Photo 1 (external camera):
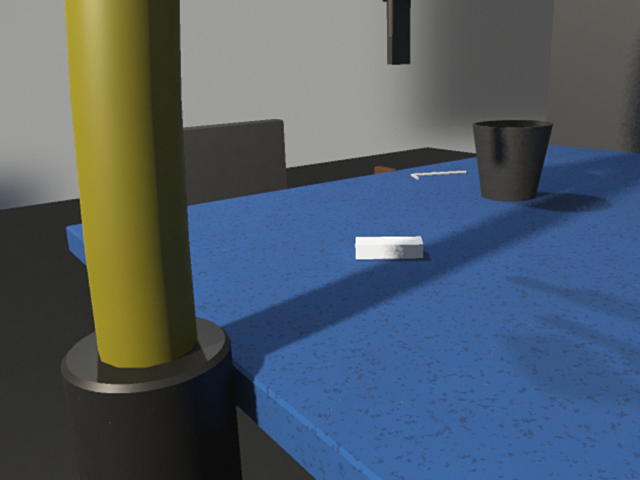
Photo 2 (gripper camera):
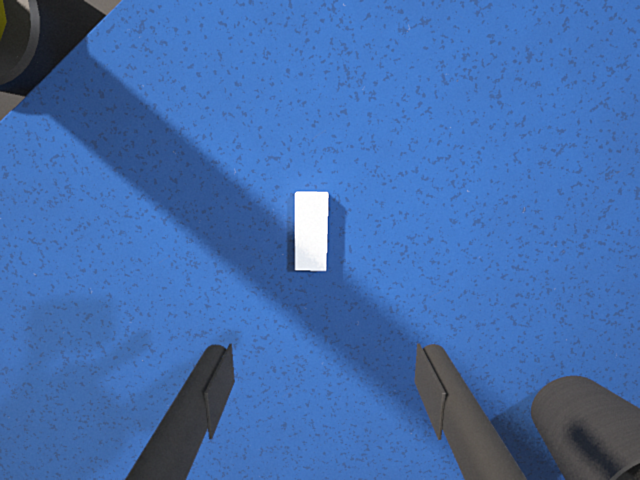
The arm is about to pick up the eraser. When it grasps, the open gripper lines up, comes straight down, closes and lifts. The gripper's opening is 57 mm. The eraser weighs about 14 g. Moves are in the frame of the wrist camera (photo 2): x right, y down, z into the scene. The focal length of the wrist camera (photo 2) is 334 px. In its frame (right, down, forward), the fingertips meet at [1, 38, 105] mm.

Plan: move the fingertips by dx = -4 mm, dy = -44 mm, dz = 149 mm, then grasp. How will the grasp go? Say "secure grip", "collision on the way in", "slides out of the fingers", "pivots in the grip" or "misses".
secure grip
